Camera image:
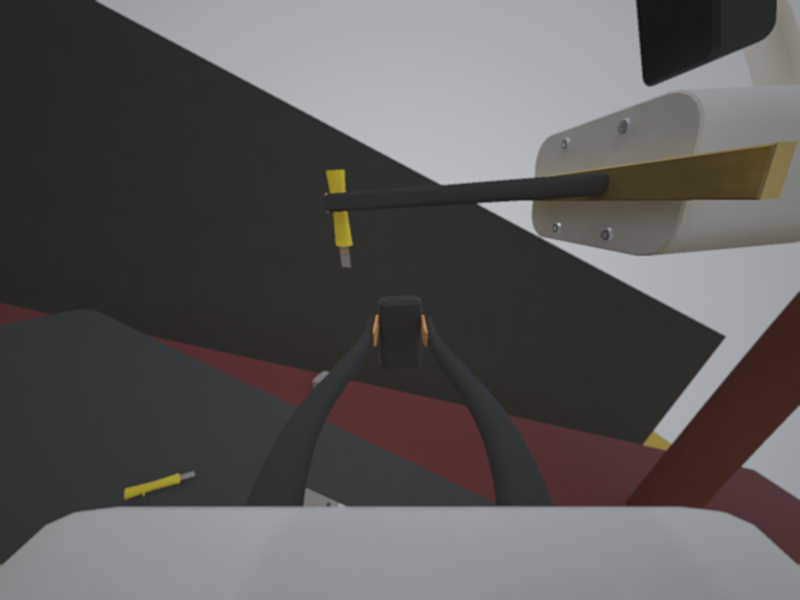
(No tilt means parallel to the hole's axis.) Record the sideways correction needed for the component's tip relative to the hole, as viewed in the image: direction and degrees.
Left, 3°
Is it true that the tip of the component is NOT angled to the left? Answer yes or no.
yes
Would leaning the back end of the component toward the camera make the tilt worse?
Yes
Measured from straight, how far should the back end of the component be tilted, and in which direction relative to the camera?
5°, away from the camera
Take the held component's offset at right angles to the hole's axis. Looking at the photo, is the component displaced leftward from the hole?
Yes
